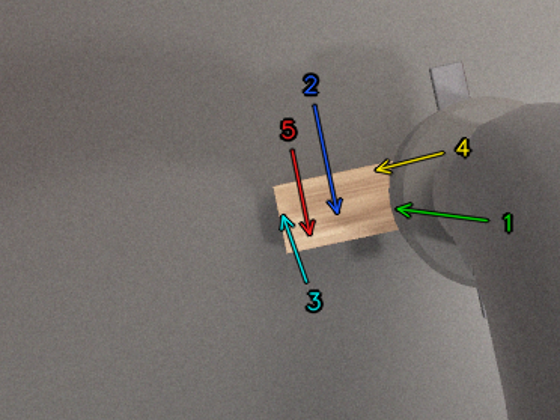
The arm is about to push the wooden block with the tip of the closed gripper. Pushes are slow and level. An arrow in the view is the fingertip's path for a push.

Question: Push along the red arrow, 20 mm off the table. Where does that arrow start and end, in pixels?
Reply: From (292, 150) to (309, 234)

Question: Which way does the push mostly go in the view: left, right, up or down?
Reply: down

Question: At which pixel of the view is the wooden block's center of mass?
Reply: (348, 204)

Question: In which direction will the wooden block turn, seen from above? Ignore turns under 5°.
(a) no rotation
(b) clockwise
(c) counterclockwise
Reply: c
